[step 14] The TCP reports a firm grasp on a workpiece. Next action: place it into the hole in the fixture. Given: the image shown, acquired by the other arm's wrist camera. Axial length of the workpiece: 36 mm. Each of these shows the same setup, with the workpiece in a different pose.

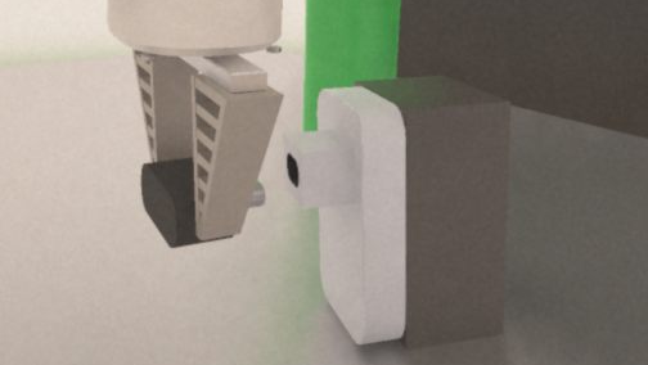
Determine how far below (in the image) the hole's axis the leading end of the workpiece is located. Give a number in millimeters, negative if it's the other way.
6
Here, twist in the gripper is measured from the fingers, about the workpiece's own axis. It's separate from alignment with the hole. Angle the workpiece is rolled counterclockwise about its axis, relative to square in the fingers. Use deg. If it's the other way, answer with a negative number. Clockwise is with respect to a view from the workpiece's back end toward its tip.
-3
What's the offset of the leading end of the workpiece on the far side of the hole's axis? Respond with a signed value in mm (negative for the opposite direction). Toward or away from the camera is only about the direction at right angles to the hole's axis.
-3
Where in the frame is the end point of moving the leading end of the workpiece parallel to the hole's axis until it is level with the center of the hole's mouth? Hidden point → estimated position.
(295, 185)

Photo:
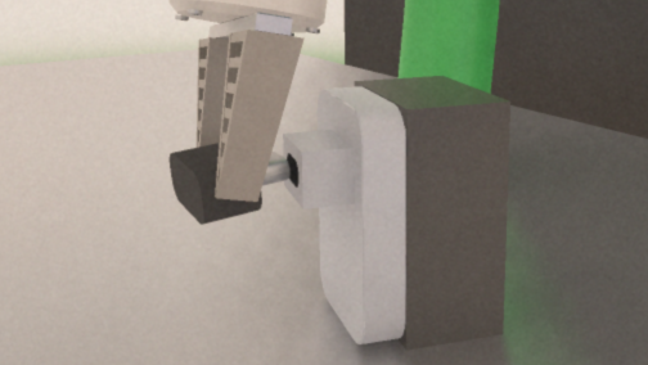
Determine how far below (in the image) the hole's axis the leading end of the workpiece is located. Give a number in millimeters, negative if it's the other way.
-2
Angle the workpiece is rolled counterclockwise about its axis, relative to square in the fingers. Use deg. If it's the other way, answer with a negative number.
-9
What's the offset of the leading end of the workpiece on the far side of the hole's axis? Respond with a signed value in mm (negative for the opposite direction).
-1
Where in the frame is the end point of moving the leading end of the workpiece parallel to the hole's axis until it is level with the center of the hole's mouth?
(292, 164)

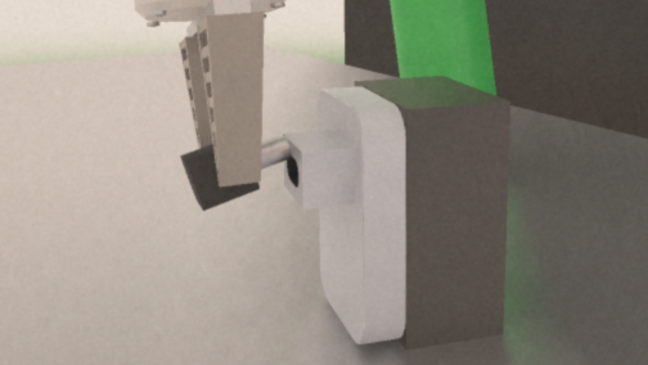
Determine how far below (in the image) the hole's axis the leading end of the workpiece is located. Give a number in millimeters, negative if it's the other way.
-9
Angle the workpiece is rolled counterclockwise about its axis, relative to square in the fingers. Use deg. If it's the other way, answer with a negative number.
0
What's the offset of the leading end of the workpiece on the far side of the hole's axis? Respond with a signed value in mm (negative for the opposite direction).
-2
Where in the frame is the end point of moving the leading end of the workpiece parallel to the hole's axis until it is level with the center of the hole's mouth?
(291, 146)

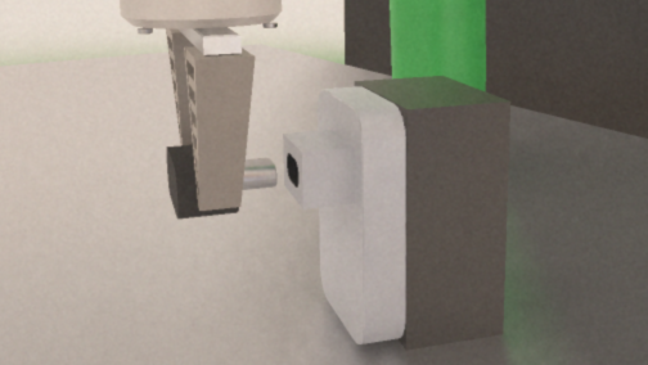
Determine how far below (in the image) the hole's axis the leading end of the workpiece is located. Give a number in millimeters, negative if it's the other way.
0
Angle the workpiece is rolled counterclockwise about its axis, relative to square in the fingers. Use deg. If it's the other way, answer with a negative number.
0
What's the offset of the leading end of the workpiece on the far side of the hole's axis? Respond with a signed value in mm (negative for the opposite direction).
0
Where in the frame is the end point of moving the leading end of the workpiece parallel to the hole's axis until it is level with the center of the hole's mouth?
(292, 170)

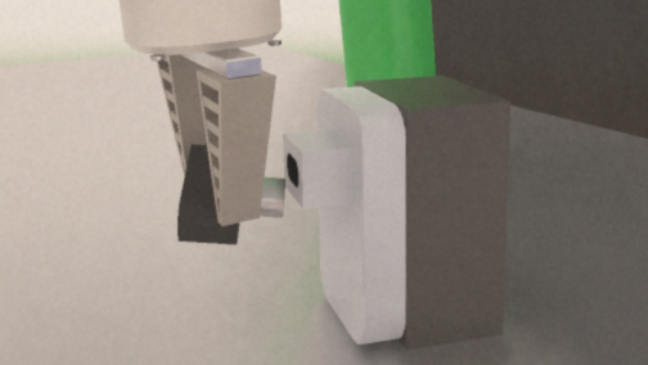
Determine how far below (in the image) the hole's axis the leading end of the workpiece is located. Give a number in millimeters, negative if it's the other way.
10
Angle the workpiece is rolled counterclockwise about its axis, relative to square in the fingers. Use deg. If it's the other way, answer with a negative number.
-30
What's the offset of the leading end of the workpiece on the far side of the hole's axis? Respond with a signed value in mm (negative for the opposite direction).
3
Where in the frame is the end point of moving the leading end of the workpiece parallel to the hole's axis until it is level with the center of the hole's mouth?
(293, 196)

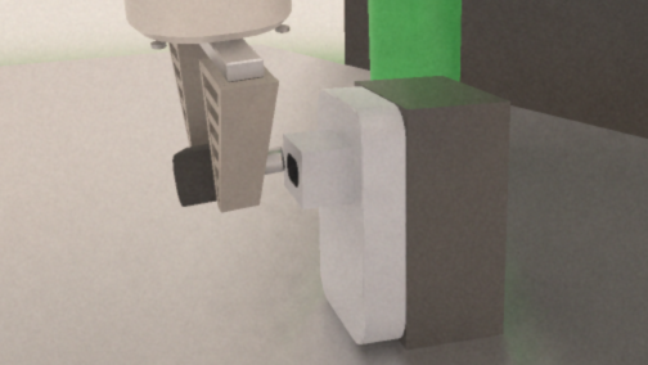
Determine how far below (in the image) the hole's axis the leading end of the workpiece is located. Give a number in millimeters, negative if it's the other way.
-4
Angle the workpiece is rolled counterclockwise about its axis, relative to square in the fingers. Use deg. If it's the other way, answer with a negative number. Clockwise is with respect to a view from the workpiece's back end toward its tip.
23
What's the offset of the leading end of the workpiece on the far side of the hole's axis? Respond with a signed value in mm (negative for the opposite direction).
-2
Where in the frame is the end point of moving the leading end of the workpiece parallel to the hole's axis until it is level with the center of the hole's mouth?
(292, 157)
